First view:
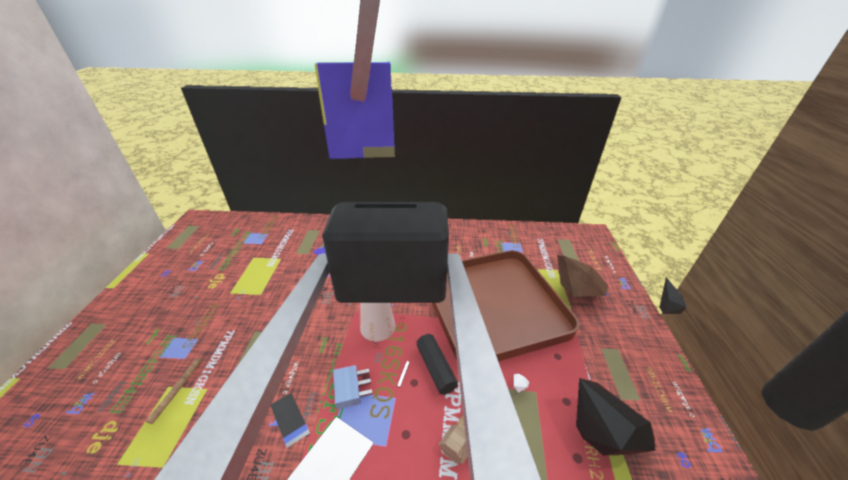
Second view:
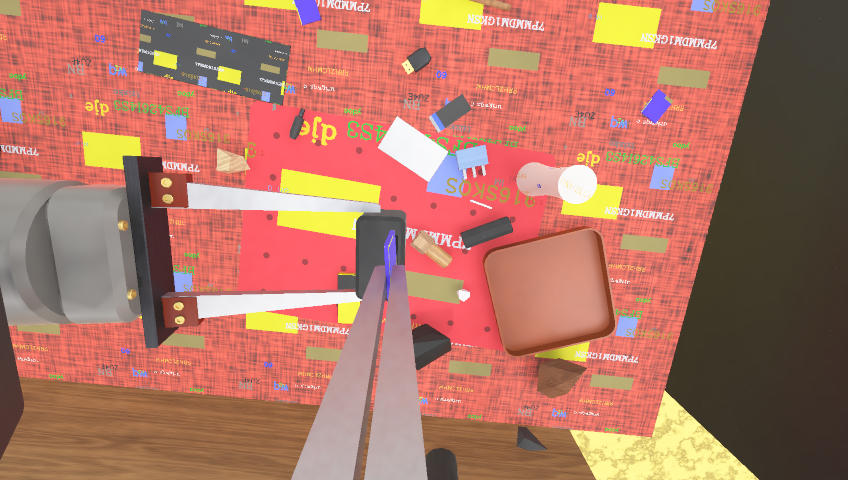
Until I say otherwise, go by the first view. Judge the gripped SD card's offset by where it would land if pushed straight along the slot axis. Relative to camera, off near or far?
Far
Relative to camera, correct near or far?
Near
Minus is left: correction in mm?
7 mm
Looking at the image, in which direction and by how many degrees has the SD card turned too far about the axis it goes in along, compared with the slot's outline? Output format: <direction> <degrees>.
counterclockwise 5
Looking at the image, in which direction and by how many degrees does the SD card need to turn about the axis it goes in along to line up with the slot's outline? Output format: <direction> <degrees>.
clockwise 5
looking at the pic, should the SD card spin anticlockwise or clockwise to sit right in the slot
clockwise
